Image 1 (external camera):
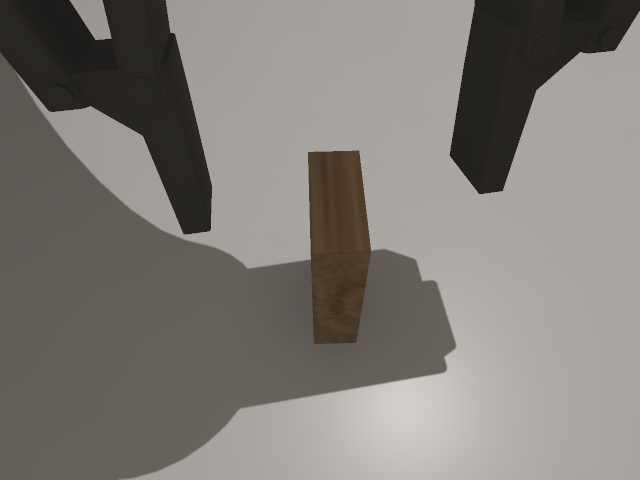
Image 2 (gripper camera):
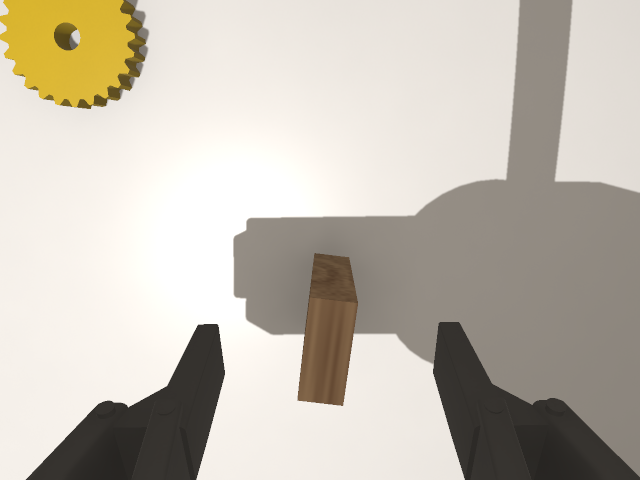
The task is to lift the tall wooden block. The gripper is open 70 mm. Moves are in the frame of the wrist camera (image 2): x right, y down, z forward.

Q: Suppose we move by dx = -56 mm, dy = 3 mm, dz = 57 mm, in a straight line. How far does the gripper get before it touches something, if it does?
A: About 37 mm

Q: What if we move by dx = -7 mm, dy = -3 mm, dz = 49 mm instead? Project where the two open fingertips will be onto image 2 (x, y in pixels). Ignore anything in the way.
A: (228, 316) and (391, 314)

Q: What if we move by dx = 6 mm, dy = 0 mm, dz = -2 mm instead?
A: (239, 351) and (456, 350)
